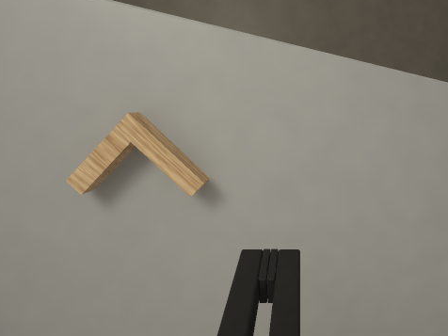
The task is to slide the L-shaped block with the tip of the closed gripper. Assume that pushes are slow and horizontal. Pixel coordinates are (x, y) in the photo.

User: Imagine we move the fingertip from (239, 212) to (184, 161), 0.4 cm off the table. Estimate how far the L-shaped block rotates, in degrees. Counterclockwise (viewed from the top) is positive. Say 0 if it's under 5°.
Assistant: 11
